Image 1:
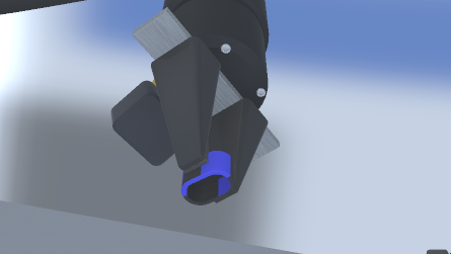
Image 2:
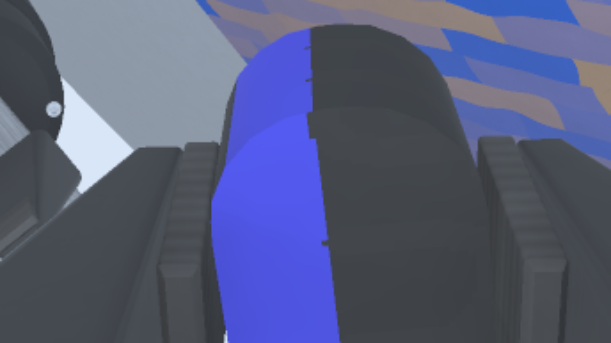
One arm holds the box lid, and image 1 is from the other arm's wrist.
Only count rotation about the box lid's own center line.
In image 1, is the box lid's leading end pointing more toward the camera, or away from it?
toward

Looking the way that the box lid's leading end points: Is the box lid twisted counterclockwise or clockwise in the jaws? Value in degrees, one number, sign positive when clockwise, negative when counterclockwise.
-5
